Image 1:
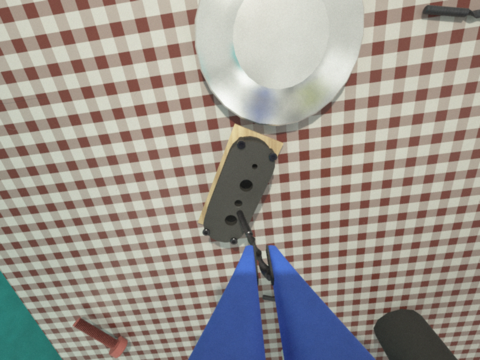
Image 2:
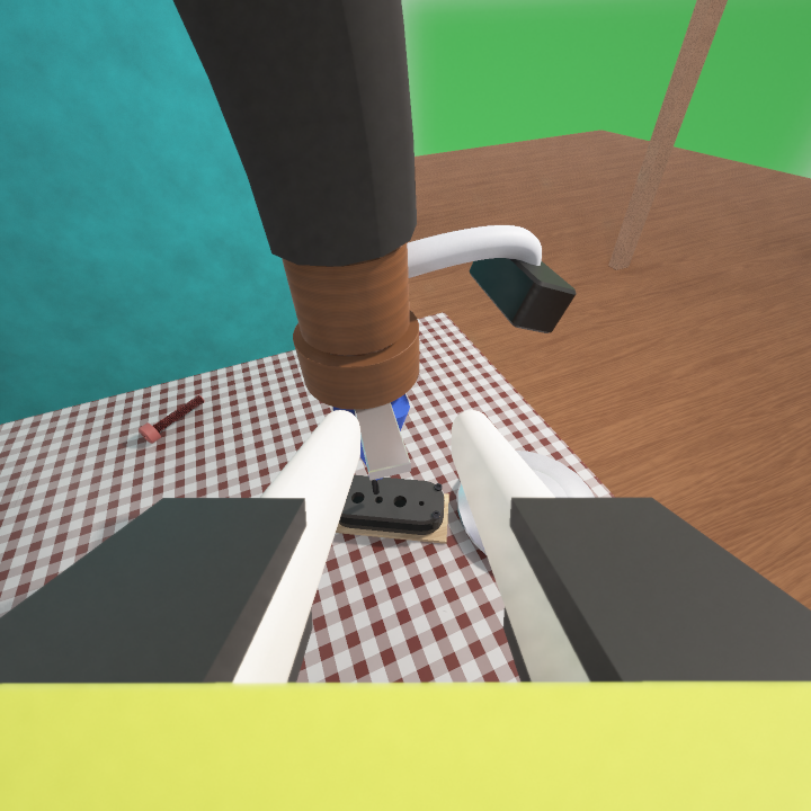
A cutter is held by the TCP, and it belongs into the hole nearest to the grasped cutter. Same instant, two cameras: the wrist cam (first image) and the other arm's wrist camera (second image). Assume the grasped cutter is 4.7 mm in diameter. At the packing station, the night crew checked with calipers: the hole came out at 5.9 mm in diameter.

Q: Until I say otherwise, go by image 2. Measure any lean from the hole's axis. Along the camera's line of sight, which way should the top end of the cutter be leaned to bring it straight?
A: Away from the camera
